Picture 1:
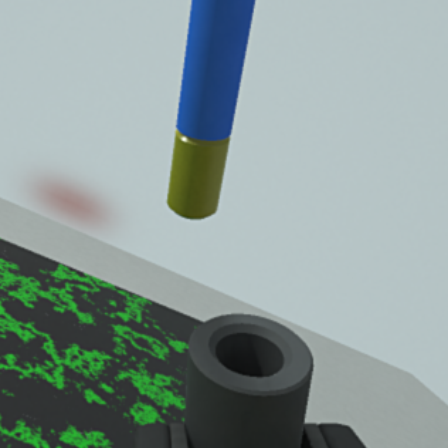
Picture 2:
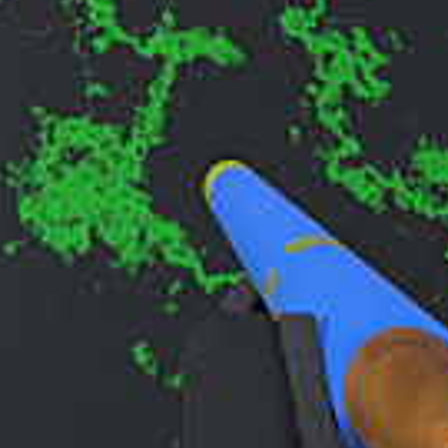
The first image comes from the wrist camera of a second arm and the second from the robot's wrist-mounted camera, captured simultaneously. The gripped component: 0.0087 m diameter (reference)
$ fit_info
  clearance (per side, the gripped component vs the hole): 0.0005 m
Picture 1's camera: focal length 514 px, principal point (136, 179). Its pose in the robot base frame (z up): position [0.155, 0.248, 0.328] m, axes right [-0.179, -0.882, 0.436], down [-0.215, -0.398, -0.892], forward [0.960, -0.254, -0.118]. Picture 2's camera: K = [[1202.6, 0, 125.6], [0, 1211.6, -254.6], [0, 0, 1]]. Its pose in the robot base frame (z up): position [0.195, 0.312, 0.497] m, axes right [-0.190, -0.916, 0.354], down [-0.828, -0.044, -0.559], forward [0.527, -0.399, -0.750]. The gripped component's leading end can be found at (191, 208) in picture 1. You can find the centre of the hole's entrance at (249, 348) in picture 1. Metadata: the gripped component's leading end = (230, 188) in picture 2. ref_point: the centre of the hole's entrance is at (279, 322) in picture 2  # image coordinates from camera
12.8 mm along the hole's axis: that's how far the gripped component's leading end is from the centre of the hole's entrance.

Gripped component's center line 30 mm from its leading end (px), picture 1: (218, 30)
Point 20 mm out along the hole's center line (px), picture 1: (264, 220)
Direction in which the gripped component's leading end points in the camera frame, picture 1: [-0.08, 0.87, 0.49]
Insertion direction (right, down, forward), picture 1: [-0.02, 0.94, 0.35]
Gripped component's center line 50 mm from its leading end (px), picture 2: (262, 226)
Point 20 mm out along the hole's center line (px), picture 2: (285, 326)
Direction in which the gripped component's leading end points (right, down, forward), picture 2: [0.00, 0.26, 0.97]
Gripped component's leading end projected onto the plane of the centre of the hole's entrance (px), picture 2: (229, 194)
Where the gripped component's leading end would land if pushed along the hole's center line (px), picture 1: (187, 274)
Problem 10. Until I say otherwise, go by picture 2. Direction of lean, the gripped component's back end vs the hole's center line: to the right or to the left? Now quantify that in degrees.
Right, 4°
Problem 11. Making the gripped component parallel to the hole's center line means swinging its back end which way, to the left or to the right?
Left
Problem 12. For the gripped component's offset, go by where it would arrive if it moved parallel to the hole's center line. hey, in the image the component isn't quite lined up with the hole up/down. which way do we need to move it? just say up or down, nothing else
down
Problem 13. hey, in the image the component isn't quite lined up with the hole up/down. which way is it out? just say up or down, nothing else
up
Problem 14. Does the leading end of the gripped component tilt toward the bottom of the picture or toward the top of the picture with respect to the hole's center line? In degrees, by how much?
Up, 9°
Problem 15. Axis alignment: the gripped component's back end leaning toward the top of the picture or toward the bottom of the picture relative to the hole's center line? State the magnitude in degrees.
Down, 9°
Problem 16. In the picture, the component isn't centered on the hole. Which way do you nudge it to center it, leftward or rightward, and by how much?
Rightward, 7 mm
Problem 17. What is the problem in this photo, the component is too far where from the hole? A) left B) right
A
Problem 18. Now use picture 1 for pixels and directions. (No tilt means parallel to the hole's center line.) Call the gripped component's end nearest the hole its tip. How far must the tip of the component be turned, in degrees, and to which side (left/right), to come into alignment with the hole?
5 degrees, right
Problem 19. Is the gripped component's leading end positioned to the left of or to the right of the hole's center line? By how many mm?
Left, 11 mm
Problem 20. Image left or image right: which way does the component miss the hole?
Image left
